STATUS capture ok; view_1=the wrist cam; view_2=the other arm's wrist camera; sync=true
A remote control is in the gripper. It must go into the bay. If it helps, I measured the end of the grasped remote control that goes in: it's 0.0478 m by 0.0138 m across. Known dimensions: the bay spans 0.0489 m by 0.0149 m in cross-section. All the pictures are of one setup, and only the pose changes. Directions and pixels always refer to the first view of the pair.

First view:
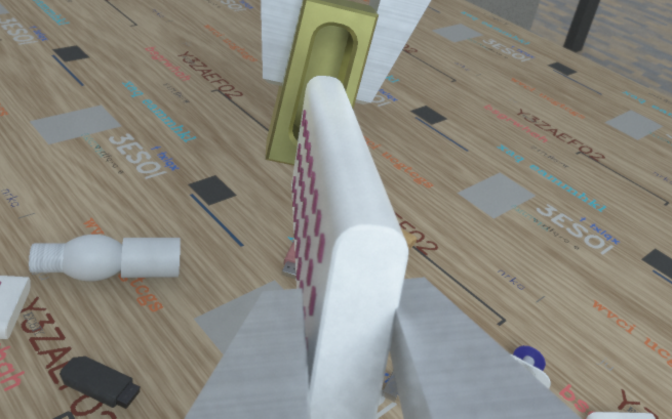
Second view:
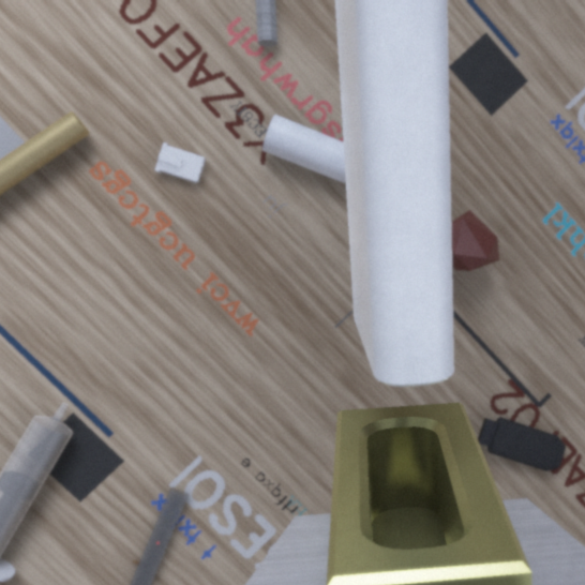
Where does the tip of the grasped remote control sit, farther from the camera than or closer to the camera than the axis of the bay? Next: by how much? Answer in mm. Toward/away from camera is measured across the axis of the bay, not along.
Farther, 12.9 mm

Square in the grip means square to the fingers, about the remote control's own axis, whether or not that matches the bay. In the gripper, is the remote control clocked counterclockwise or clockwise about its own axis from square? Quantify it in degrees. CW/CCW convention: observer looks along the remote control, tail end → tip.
Clockwise, 12 degrees

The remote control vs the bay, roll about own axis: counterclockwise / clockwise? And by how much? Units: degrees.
Counterclockwise, 5 degrees
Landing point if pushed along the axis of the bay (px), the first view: x=314, y=122

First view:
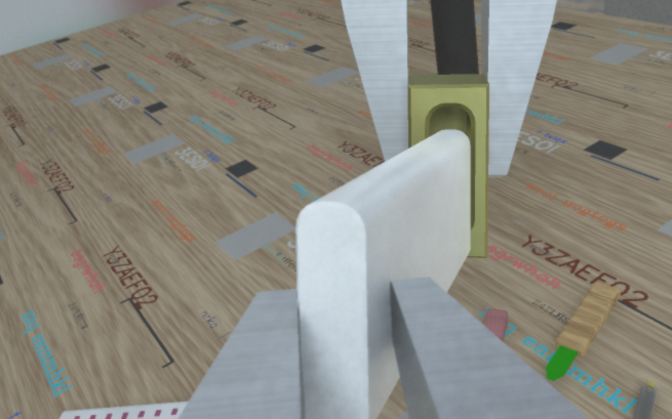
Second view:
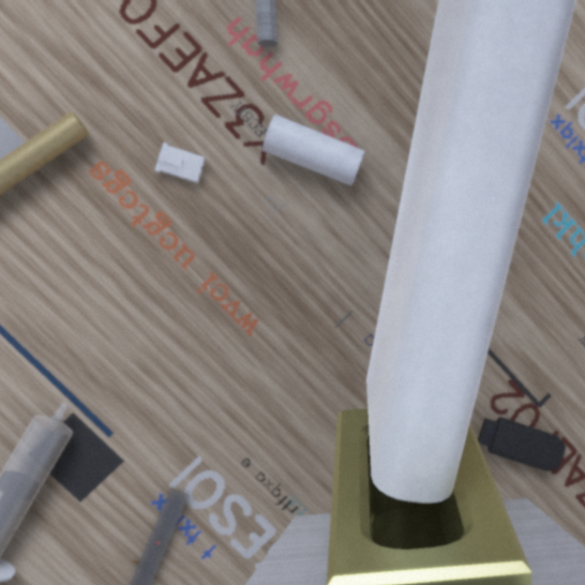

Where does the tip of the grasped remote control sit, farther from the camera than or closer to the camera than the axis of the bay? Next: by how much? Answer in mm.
Farther, 6.9 mm

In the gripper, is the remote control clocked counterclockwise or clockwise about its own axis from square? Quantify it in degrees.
Clockwise, 3 degrees

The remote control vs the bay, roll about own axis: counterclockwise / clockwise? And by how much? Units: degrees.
Counterclockwise, 1 degree
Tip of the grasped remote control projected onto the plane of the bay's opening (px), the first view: x=450, y=190
